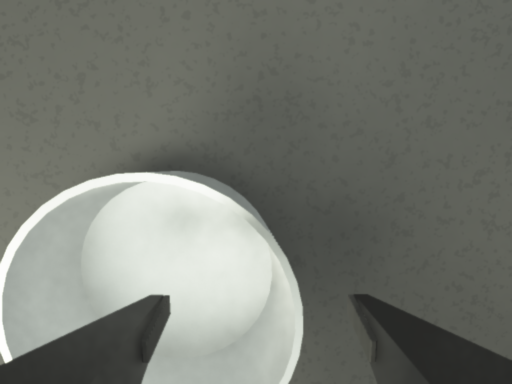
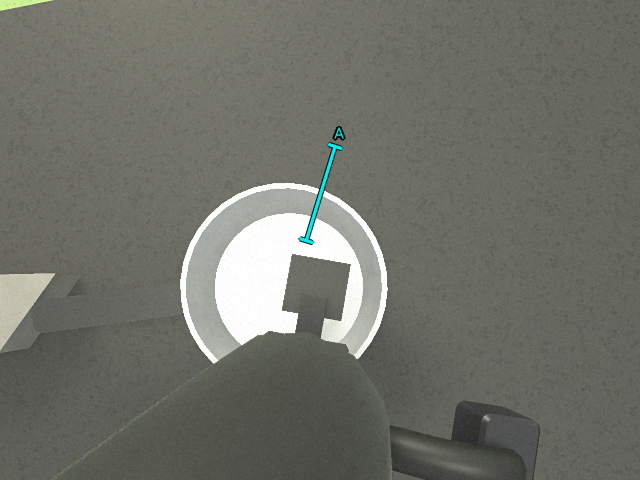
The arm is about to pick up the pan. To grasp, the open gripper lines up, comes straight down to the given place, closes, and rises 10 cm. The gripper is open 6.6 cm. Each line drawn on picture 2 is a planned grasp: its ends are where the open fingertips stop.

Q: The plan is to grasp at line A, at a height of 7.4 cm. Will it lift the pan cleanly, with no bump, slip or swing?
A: No.
